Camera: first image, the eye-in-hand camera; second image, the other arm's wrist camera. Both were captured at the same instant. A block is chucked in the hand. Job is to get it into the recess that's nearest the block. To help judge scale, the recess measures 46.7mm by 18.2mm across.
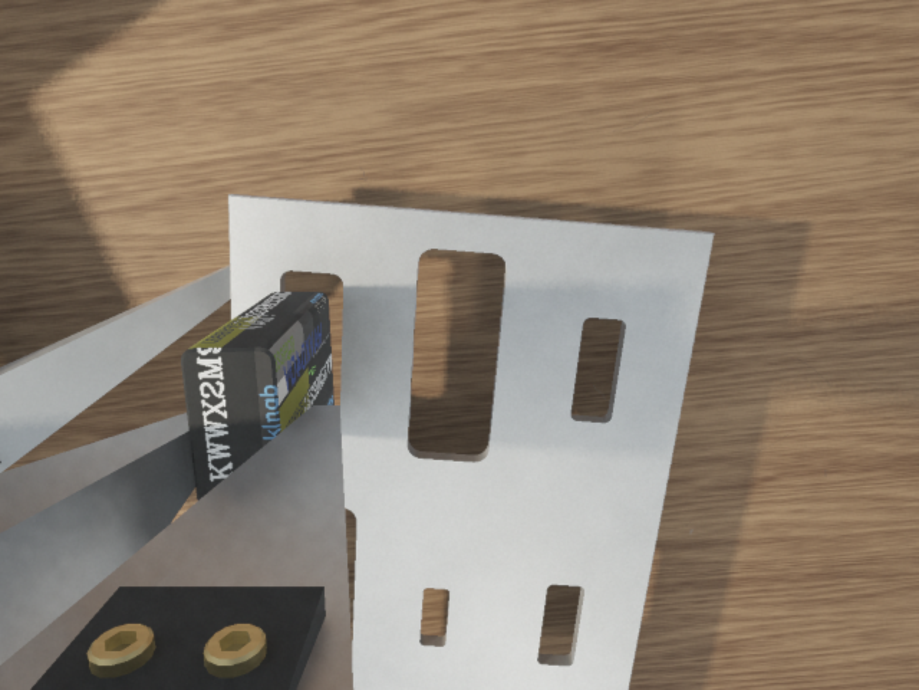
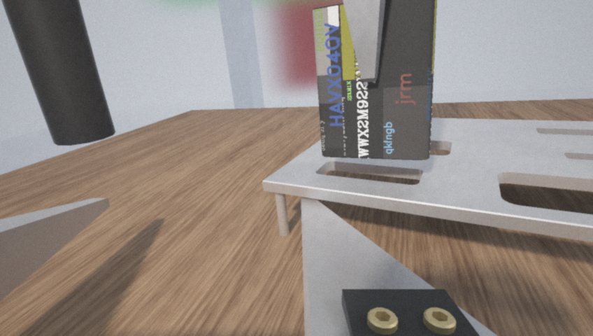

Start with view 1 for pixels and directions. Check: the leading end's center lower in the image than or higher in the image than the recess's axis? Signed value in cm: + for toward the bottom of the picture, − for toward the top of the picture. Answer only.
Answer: 0.33
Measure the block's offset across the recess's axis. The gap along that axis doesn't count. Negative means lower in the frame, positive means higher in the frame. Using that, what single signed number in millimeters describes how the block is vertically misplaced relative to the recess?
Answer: -3.3 mm
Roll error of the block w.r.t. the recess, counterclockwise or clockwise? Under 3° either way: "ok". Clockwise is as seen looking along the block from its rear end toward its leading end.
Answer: Counterclockwise
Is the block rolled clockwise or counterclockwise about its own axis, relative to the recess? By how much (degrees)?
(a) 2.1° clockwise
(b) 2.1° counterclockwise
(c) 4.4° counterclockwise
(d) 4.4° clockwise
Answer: c
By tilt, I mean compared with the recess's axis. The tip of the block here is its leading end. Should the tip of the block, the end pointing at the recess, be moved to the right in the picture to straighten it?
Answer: Yes
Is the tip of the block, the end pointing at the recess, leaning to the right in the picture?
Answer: No
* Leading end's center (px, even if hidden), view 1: (302, 370)
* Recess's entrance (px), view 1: (310, 350)
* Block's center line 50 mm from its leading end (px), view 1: (253, 441)
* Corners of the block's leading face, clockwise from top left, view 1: (268, 293), (326, 293), (334, 442), (280, 443)
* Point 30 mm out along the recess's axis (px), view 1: (282, 384)
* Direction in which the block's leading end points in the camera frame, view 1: [-0.04, -0.25, 0.97]
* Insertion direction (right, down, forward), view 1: [0.00, -0.28, 0.96]
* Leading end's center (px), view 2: (374, 153)
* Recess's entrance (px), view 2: (367, 171)
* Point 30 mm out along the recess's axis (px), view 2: (367, 106)
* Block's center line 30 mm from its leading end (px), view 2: (373, 84)
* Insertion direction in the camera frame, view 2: [0.08, 0.93, 0.36]
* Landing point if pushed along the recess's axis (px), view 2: (374, 172)
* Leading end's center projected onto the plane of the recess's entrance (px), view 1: (310, 360)
